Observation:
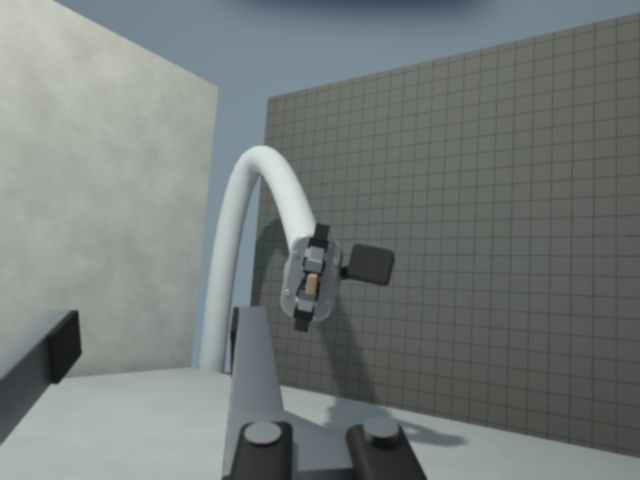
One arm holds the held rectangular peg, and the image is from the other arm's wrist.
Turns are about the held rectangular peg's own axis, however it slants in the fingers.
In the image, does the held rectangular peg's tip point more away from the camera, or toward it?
toward
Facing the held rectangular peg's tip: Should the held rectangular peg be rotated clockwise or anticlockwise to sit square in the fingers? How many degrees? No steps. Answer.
5 degrees clockwise
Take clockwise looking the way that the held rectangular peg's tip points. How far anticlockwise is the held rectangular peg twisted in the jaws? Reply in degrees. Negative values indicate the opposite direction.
-5
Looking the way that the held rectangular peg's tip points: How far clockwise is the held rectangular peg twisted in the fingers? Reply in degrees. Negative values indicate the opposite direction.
+5
